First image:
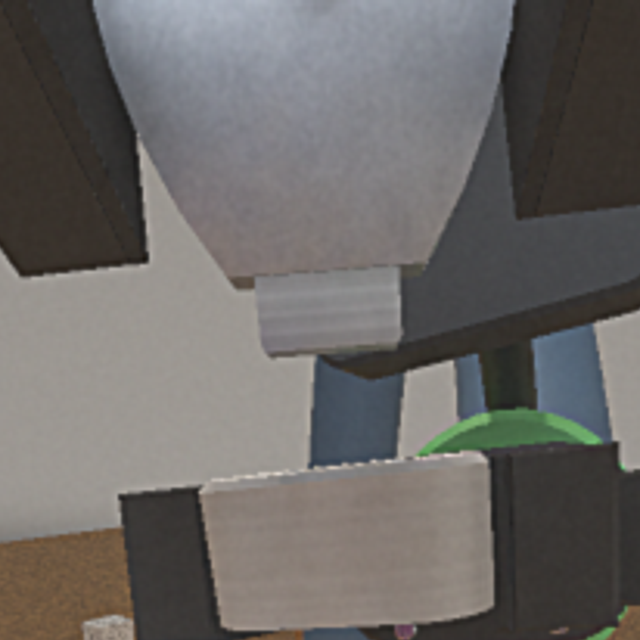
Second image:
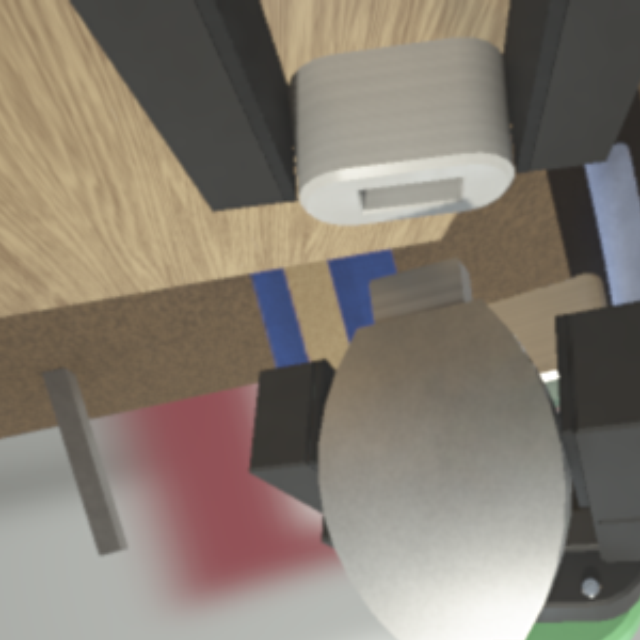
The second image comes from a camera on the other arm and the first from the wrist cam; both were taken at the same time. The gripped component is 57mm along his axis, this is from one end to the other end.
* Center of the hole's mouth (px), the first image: (345, 466)
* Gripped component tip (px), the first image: (332, 350)
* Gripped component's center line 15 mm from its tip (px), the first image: (320, 183)
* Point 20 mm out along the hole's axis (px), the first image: (323, 258)
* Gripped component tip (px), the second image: (418, 274)
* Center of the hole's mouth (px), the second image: (411, 196)
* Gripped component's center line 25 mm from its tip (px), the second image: (439, 436)
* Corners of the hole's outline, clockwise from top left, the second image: (358, 191), (463, 177), (461, 200), (363, 213)
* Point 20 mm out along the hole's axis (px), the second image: (424, 330)
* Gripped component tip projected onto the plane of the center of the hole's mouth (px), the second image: (411, 196)
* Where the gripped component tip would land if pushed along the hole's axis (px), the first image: (344, 466)
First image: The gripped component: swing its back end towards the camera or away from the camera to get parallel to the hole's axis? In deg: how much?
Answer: 0°
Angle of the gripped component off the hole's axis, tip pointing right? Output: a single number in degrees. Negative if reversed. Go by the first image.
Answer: -2
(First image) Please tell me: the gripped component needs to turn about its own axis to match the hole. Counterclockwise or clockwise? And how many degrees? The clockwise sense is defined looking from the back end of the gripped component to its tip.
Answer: 17° clockwise
